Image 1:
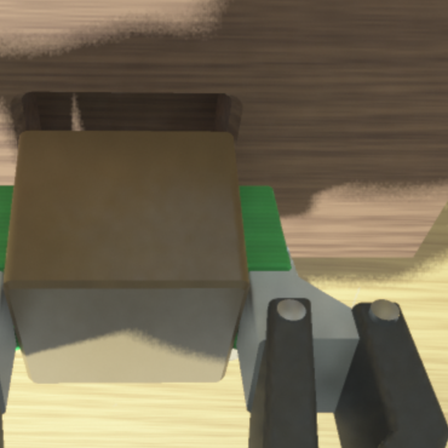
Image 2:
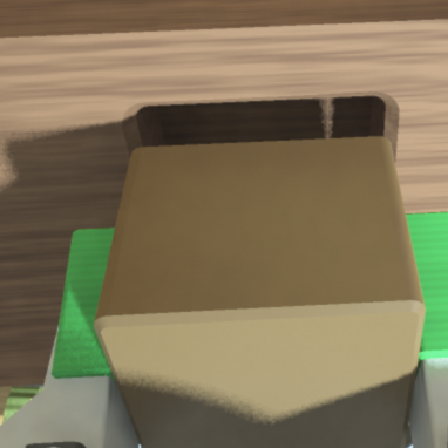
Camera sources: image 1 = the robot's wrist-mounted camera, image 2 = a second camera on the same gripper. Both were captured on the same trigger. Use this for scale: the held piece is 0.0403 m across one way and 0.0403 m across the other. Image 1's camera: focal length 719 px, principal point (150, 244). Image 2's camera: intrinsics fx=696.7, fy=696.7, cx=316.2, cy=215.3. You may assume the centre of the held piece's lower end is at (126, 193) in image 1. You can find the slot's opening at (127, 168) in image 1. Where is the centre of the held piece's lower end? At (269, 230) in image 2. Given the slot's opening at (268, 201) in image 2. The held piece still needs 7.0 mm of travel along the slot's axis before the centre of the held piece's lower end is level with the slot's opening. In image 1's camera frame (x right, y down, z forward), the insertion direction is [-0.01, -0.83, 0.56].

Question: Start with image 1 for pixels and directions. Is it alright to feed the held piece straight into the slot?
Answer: Yes. It's lined up and straight, so slide it straight in.
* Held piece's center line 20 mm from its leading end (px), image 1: (126, 275)
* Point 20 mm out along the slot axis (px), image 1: (126, 246)
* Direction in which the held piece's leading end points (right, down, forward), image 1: [-0.02, -0.83, 0.56]
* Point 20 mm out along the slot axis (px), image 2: (269, 286)
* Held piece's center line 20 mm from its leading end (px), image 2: (269, 322)
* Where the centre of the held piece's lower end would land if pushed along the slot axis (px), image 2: (268, 202)
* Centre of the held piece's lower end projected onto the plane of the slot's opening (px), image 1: (127, 168)
